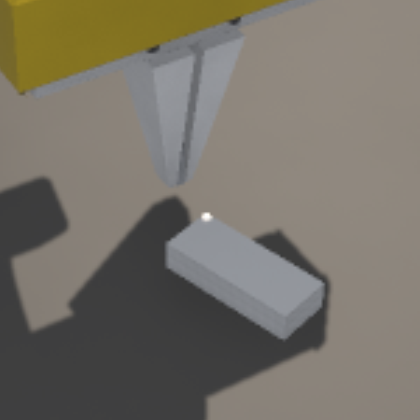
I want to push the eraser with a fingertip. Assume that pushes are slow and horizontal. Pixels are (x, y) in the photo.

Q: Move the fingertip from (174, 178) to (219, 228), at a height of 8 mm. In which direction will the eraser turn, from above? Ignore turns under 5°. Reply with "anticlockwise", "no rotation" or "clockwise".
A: no rotation
